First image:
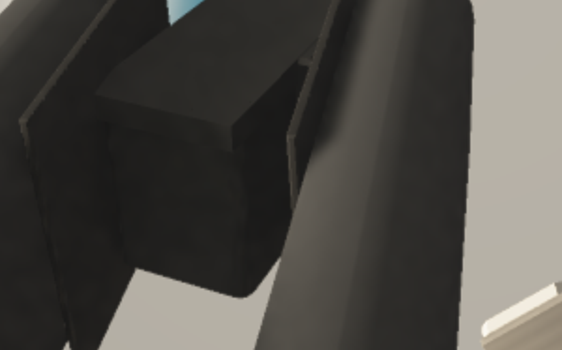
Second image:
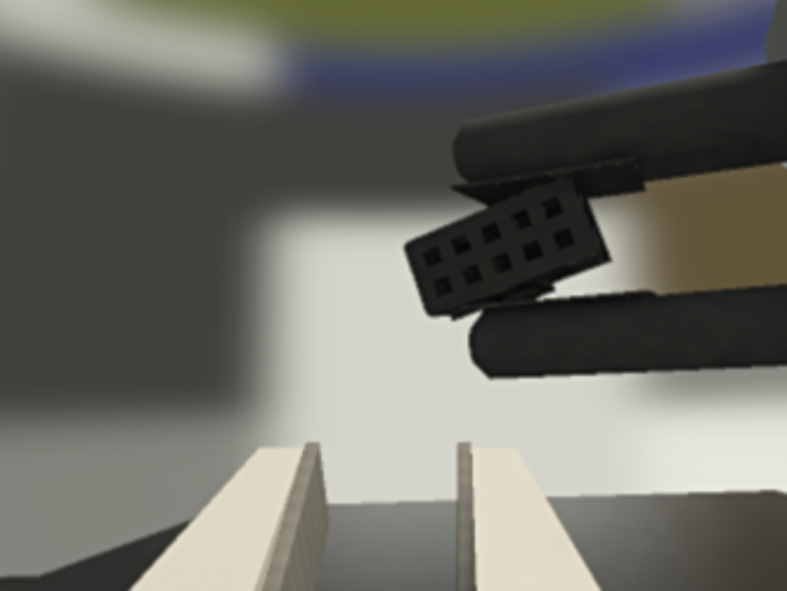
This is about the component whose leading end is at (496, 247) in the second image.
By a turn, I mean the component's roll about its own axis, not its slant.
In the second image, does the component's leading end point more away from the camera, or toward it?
Toward
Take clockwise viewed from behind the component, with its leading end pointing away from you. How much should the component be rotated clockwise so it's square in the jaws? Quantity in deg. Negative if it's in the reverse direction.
-16
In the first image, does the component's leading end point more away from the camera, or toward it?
Away
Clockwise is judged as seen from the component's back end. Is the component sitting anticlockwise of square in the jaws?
No
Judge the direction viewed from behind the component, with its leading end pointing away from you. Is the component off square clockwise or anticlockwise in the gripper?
Clockwise
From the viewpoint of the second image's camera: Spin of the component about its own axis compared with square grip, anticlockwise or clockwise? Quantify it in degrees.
Anticlockwise, 16°
